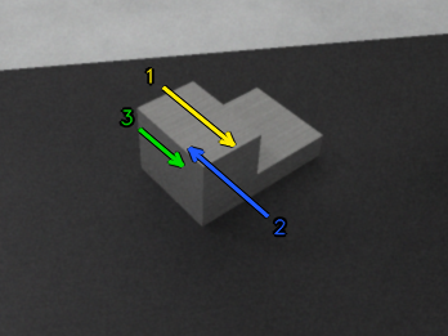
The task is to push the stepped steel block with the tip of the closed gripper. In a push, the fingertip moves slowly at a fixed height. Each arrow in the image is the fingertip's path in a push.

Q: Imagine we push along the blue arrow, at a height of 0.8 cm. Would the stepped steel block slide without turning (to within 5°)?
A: No.
